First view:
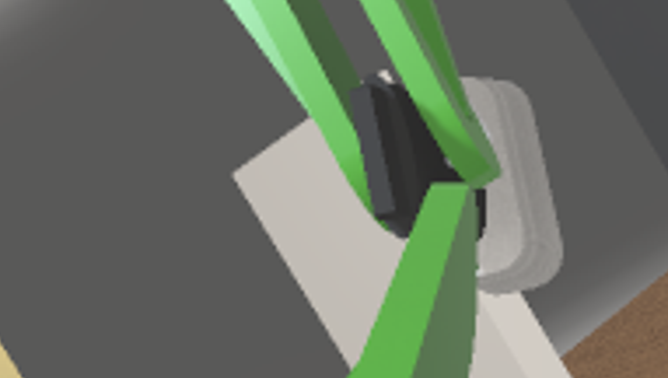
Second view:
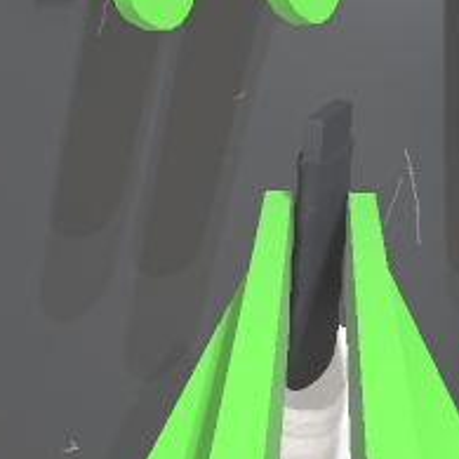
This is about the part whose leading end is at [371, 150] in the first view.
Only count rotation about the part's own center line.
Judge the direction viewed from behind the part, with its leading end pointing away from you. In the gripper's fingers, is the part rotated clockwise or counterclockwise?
Counterclockwise
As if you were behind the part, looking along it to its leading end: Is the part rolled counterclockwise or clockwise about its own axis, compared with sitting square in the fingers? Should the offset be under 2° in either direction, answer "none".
Counterclockwise
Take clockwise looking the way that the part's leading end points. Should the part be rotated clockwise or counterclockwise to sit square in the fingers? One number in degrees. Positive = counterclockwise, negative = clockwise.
-16
